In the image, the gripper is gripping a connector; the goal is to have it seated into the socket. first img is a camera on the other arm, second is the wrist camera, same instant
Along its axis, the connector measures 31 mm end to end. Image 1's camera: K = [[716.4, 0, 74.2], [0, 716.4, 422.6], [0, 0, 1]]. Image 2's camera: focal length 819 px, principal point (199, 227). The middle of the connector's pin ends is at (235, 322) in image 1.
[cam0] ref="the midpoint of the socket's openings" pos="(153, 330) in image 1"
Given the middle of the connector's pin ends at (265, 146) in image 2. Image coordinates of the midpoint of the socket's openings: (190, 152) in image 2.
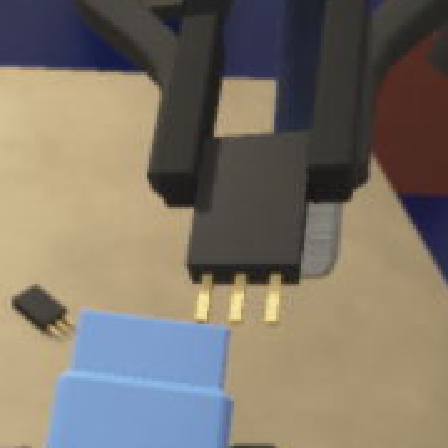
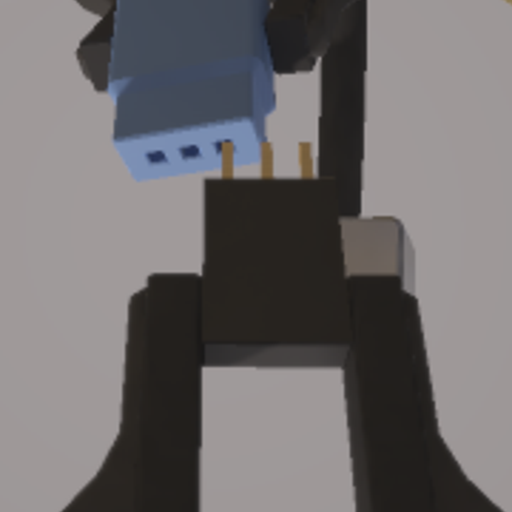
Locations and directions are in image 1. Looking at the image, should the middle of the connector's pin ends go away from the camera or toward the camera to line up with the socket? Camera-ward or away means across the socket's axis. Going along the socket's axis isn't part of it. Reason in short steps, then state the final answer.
Image 1: tip at (235, 322), socket at (153, 330)
Image 2: tip at (265, 146), socket at (190, 152)
Let g be the gap along the axis, d the offset away from image 1's camera, and s the offset to the right in image 1
s ≈ 11.6 mm
In image 1 it looks 2.8 mm out along the axis: 0.93 g - 0.36 d + 0.02 s = 2.8
In image 2 it looks -1.2 mm out along the axis: 0.79 g - 0.6 d - 0.16 s = -1.2
Solving: g = 4.8 mm, d = 5.2 mm
Answer: Toward

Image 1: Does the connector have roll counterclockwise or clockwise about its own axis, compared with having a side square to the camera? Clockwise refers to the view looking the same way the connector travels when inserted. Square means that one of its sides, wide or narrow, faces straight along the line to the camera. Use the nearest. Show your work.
Across its tip, its midline runs from (196, 321) to (276, 323)
Square to the camera, that would run from (196, 318) to (276, 326)
So it's rolled about 10° clockwise
Answer: Clockwise

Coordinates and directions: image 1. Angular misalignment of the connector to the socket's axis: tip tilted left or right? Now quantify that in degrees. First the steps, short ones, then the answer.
Tip at (235, 322)
30 mm back along its center line: (258, 149)
If it were straight, that would be at (256, 144)
The difference has a component of 3.6 px right
At about 6.48 px/mm, that's 3.6 / 6.48 = 0.6 mm
Its back end leans asin(0.6 / 30) = 1° that way, so its tip points left
Answer: Left, 1°

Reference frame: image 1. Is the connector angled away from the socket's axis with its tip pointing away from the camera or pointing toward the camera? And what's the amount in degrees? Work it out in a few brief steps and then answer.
Tip at (235, 322)
30 mm back along its center line: (258, 149)
If it were straight, that would be at (256, 144)
The difference has a component of 4.8 px away from the camera
At about 3.97 px/mm, that's 4.8 / 3.97 = 1.2 mm
Its back end leans asin(1.2 / 30) = 2° that way, so its tip points toward the camera
Answer: Toward, 2°

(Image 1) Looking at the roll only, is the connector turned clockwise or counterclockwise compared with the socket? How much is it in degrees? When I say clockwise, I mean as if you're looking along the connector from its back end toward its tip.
Clockwise, 16°

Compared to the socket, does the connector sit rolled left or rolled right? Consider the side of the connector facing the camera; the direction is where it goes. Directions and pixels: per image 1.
Left

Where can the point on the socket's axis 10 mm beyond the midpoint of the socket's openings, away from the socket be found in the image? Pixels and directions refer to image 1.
(162, 266)

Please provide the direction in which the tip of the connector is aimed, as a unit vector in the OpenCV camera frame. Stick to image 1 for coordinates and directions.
[-0.18, 0.95, -0.26]

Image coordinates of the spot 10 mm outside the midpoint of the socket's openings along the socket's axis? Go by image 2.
(188, 210)

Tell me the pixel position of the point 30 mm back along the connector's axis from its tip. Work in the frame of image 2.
(275, 351)

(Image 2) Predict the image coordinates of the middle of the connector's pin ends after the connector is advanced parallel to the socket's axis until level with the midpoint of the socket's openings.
(265, 119)

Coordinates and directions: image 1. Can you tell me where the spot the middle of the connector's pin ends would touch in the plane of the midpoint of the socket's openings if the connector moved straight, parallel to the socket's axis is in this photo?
(232, 351)

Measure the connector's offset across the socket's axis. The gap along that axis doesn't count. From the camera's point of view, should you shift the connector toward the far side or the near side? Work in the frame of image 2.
The far side
